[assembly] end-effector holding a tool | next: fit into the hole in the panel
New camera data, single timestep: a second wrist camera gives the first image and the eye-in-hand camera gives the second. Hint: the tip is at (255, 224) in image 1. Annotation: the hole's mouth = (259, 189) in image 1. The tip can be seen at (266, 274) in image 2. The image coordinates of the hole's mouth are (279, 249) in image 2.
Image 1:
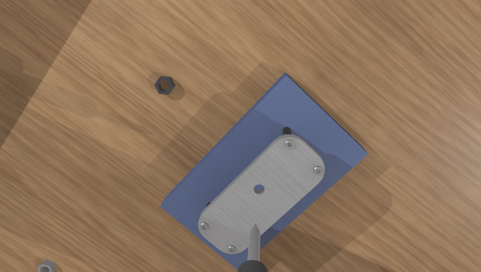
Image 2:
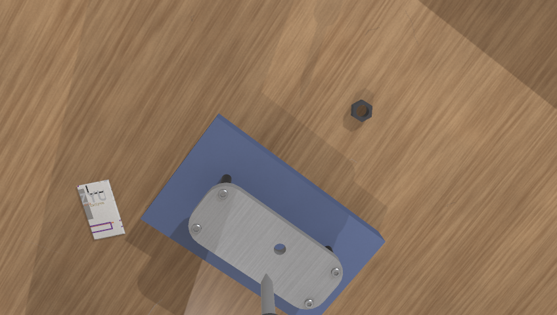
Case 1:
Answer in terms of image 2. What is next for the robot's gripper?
Move the tool 0.007 m right and 0.001 m to the far side. Then slide it straight in.
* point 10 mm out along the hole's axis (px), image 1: (258, 198)
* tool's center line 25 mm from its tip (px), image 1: (253, 258)
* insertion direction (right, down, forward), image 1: [0.06, -0.29, 0.96]
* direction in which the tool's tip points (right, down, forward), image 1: [0.06, -0.29, 0.96]
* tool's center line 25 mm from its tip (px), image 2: (268, 311)
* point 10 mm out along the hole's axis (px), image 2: (281, 259)
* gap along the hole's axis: 0.023 m
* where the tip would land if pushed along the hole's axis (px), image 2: (264, 248)
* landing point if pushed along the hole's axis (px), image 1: (256, 201)

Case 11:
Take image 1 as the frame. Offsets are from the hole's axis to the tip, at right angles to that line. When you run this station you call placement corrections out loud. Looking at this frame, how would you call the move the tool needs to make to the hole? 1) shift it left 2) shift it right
2

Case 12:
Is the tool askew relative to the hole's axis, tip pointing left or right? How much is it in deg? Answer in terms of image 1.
0 deg
